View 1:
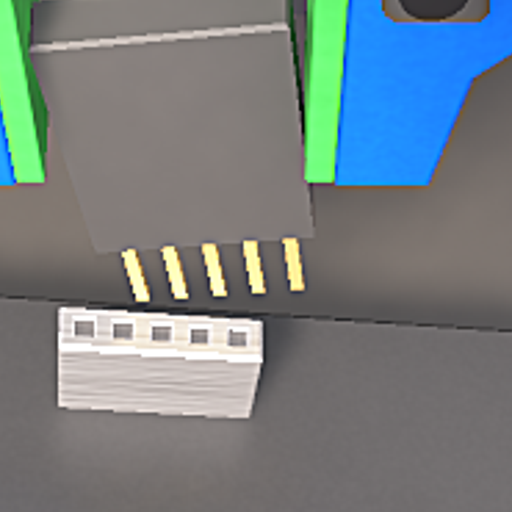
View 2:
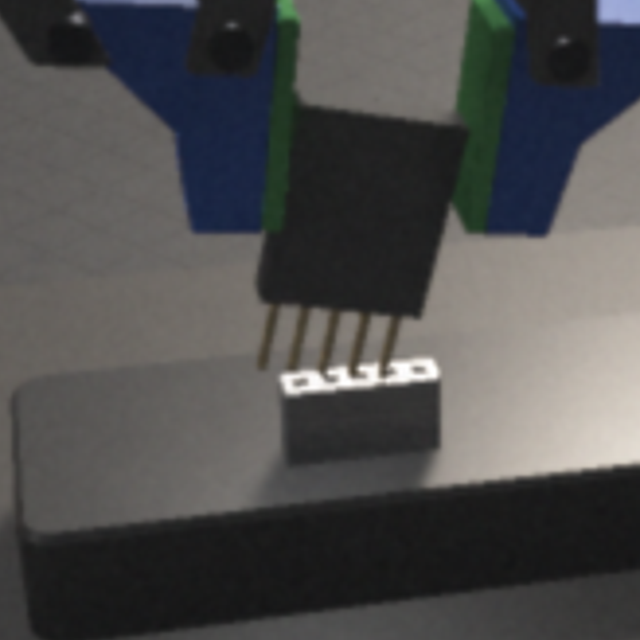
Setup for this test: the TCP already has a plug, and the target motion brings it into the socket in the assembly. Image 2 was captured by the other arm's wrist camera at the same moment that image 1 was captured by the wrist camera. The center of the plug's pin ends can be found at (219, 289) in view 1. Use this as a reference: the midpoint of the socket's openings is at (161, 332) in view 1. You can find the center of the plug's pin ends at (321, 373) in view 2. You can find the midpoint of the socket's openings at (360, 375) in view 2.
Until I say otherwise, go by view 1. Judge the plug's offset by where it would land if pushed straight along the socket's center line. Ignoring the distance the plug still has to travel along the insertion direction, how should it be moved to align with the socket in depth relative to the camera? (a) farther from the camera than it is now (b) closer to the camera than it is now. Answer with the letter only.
b
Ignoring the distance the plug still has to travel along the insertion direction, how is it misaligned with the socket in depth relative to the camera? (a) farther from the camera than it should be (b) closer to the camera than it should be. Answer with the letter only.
a
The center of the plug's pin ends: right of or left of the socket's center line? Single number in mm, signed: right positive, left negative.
5
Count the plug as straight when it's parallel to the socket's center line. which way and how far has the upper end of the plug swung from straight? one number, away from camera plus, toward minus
-2°
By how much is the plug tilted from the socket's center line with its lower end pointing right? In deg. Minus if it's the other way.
13
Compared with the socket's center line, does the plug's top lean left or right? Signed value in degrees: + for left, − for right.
13
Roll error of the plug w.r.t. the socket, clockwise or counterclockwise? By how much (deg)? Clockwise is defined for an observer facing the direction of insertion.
0°
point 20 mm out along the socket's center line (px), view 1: (177, 185)
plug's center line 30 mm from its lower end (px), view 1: (164, 40)
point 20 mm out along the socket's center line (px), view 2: (357, 222)
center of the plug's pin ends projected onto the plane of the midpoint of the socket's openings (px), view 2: (322, 393)
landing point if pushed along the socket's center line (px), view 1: (216, 307)
